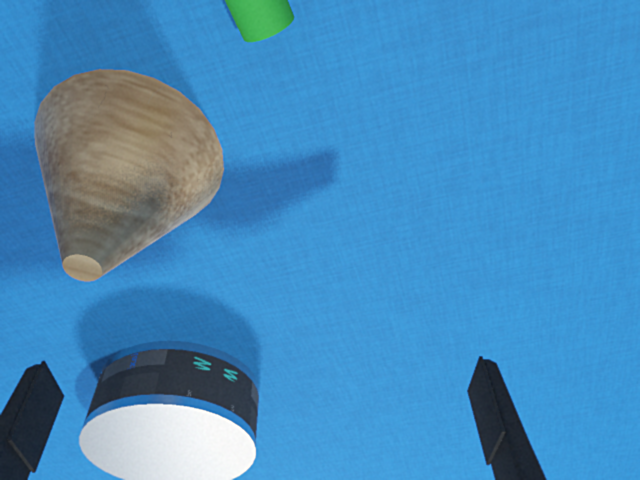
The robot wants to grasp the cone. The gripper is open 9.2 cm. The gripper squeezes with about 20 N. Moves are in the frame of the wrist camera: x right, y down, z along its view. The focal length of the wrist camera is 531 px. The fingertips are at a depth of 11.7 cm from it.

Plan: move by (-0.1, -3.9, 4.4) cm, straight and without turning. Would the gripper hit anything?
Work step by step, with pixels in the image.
Path of the gripper's tip: (266, 376) to (276, 210)
Height above the table: 9.6 cm to 3.7 cm
After 4.0 cm, a finger hits the cone at (101, 263).
Answer: Yes.
